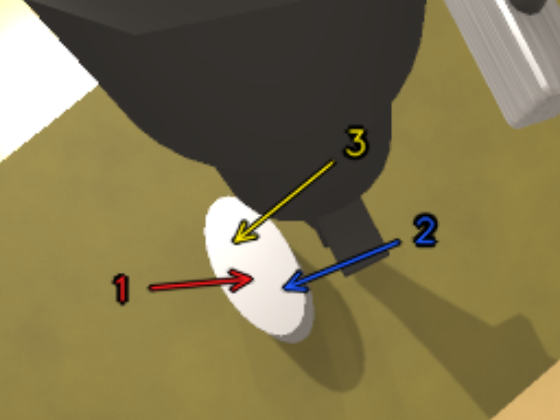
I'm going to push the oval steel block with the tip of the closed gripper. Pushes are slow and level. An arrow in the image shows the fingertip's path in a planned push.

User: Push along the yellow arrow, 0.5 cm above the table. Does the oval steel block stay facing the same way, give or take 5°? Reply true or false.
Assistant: false

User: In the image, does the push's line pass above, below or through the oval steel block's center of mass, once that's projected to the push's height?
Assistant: Above it

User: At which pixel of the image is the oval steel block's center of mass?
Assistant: (262, 273)

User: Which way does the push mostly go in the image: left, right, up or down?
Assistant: left

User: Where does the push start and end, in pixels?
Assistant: From (332, 162) to (236, 240)
